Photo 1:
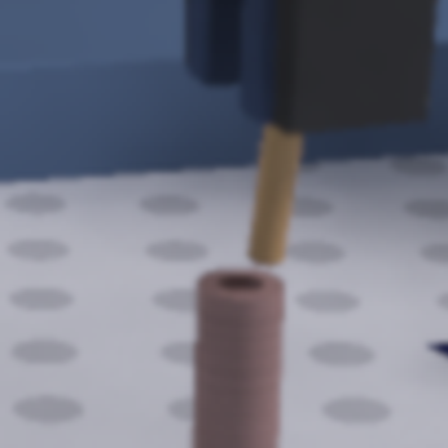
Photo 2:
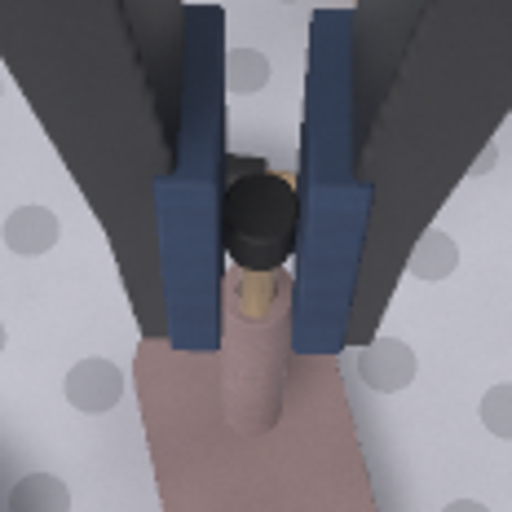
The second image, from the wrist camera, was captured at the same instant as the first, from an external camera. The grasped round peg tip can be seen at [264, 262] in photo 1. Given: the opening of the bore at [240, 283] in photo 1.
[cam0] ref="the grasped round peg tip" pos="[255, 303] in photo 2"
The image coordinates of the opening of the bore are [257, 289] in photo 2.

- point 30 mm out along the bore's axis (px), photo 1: [249, 23]
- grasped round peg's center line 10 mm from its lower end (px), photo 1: [277, 177]
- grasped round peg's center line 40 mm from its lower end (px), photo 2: [261, 208]
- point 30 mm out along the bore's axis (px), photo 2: [261, 193]
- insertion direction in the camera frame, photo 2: [-0.01, 0.36, 0.93]
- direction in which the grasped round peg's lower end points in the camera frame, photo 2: [-0.01, 0.25, 0.97]
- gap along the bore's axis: 2.1 mm
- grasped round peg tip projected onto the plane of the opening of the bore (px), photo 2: [255, 309]
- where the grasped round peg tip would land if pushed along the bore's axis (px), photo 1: [264, 280]

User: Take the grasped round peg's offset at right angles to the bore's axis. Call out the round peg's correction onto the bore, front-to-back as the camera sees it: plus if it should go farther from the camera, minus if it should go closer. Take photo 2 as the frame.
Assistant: +2.9 mm

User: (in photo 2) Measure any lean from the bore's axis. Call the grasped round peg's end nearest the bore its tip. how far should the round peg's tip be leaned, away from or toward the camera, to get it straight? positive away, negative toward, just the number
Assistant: -7°

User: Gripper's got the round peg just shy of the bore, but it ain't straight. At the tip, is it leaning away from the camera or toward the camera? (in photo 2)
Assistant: Away

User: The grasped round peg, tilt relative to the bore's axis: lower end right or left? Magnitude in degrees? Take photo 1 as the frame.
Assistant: left, 6°

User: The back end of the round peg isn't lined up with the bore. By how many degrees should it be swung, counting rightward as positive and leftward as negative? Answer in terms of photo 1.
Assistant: -6°
